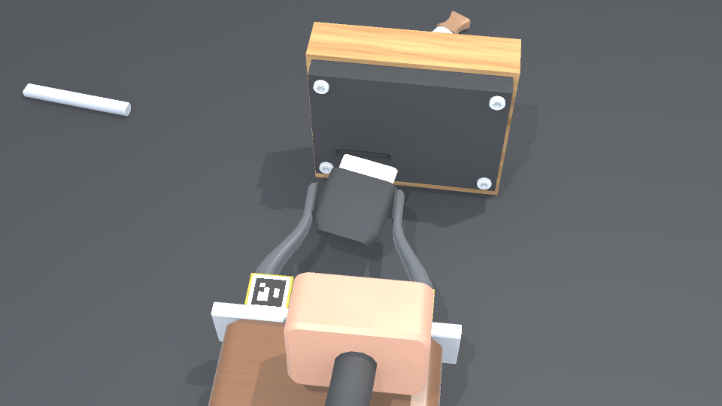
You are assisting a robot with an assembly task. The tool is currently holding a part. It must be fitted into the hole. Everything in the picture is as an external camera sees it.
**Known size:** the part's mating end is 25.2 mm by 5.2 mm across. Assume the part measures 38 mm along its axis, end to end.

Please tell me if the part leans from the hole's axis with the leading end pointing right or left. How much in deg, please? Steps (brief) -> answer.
Leading end at (370, 163)
30 mm back along its center line: (347, 222)
If it were straight, that would be at (361, 217)
The difference has a component of 12.4 px left
At about 2.35 px/mm, that's 12.4 / 2.35 = 5.3 mm
Its tail end leans asin(5.3 / 30) = 10° that way, so its leading end points right
=> Right, 10°

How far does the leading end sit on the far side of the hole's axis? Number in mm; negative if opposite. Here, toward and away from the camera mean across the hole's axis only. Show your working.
Leading end at (370, 163), hole at (363, 155)
Gap along the axis ≈ 6.6 mm
Pushed straight in, it lands at (372, 152)
Its miss has a component of 4.7 px to the near side
Scale that way ≈ 1.45 px/mm
Offset = 4.7 / 1.45 = 3.2 mm
=> -3.2

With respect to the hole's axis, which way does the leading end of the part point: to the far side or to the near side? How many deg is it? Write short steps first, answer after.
If it were straight, the part would be seen about 50° from end-on
It's seen about 64° from end-on
Its tail end leans 64 - 50 = 14° to the far side, so its leading end points to the near side
=> Near side, 14°

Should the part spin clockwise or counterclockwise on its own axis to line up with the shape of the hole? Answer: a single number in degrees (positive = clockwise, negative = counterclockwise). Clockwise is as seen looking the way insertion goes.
-1

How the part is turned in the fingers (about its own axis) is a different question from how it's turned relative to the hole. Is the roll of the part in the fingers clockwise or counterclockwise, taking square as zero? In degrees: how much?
Counterclockwise, 1°

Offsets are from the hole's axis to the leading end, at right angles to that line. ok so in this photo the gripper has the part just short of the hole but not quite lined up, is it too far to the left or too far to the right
too far to the right

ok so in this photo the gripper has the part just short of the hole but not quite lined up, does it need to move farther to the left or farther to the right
farther to the left

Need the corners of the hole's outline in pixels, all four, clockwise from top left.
(335, 148), (390, 153), (390, 161), (335, 156)

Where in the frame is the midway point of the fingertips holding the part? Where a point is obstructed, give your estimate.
(356, 189)

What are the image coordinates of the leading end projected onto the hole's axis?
(360, 166)
